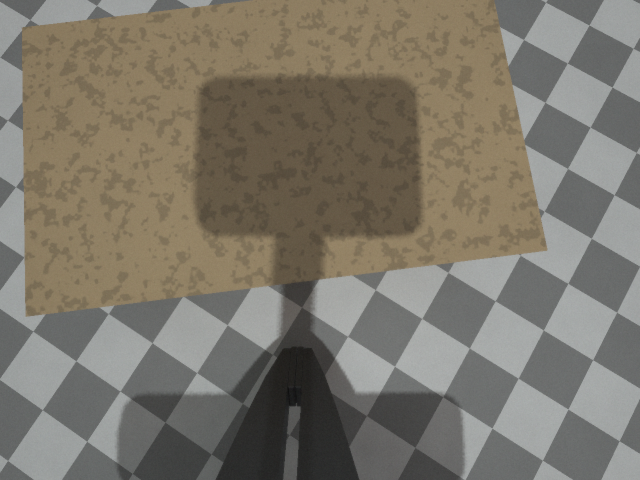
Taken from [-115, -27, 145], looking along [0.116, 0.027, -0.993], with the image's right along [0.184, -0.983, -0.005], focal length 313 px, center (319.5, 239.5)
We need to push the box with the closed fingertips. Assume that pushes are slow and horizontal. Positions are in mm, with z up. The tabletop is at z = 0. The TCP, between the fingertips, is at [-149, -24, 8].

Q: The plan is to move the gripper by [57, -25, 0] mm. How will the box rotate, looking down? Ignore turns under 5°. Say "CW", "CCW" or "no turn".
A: CCW

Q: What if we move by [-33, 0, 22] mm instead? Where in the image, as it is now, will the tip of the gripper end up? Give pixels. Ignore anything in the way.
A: [274, 471]

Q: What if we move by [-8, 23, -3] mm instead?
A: [242, 362]
